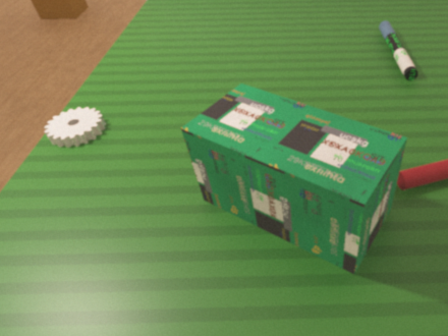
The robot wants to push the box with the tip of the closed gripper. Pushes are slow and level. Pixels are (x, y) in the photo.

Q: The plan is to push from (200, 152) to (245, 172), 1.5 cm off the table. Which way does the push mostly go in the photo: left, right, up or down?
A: right

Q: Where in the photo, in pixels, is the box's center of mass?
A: (294, 172)

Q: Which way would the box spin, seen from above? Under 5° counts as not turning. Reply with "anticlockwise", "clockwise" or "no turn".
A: no turn
